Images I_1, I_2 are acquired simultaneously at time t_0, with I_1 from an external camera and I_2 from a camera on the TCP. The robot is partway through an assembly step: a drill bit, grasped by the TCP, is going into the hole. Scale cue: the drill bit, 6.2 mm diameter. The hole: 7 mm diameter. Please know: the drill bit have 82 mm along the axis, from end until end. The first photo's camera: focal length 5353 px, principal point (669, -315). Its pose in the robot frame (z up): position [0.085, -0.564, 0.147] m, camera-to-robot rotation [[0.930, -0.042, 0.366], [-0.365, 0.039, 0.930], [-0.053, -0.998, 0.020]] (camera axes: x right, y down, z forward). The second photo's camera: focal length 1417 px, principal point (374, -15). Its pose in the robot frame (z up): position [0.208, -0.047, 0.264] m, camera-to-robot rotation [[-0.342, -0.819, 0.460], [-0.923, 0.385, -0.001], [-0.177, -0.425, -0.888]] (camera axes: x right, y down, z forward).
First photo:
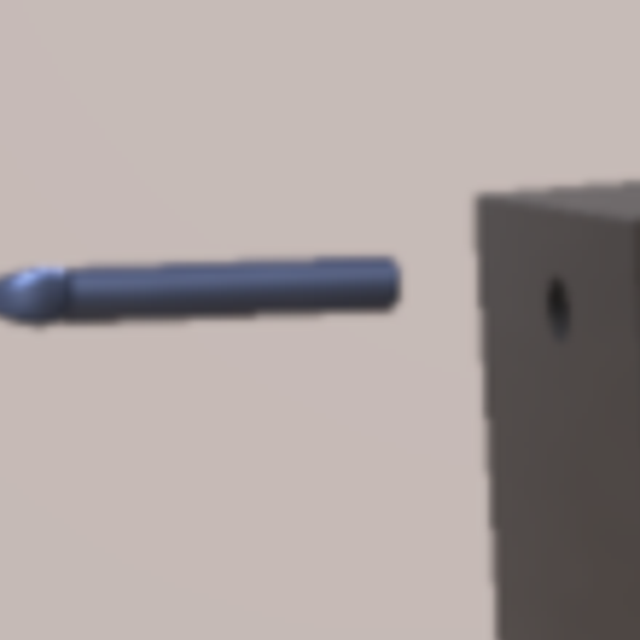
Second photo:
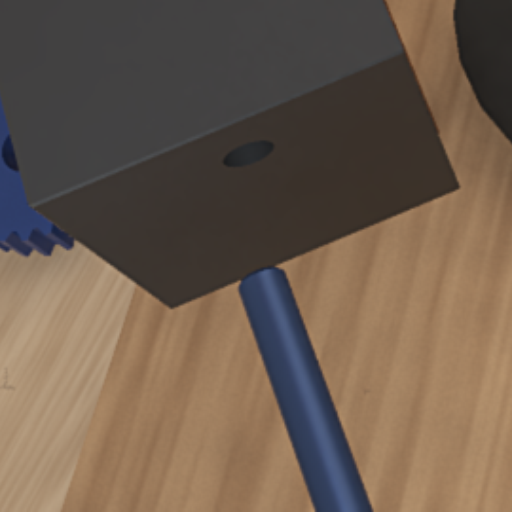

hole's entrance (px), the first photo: (558, 309)
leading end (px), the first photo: (394, 283)
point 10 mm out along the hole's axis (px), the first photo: (470, 317)
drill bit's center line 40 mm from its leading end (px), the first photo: (31, 298)
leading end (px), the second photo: (260, 276)
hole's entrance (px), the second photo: (248, 154)
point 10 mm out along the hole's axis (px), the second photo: (272, 222)
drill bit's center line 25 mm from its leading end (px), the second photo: (330, 472)
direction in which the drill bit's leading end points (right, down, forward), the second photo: [-0.36, -0.79, 0.50]
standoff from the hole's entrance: 17.3 mm
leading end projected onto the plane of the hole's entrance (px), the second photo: (218, 153)
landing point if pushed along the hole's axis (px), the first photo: (546, 270)

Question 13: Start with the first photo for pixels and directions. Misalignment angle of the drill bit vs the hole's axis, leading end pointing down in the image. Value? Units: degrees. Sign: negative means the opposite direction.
3

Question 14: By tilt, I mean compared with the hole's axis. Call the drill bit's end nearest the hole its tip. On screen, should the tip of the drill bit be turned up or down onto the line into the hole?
up

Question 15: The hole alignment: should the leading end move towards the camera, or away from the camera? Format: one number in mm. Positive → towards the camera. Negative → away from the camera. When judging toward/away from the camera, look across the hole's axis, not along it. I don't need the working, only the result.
2.6

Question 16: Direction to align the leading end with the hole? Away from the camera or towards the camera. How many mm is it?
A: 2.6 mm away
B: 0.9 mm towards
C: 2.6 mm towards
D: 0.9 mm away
C

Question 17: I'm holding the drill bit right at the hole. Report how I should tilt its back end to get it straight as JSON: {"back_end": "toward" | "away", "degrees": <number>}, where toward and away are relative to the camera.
{"back_end": "away", "degrees": 2}

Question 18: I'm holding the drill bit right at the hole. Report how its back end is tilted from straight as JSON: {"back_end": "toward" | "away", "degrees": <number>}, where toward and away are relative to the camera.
{"back_end": "toward", "degrees": 2}

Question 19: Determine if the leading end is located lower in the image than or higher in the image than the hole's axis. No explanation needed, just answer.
higher

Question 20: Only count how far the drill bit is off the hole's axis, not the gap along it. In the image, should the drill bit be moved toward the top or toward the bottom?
Bottom
